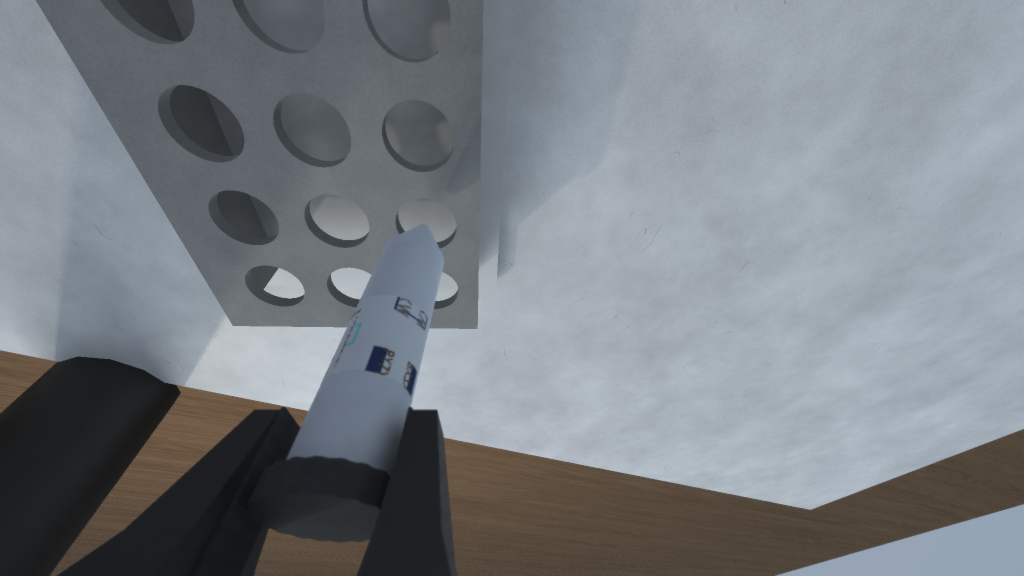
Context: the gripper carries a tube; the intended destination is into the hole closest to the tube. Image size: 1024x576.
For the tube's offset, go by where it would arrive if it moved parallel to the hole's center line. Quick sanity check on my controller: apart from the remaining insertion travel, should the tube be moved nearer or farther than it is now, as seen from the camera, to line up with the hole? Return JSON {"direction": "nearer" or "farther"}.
{"direction": "farther"}

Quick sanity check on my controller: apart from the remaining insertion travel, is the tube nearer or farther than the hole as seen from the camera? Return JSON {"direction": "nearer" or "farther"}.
{"direction": "nearer"}

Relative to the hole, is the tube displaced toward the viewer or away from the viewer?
Toward the viewer

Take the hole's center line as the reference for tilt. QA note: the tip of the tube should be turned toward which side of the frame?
Left
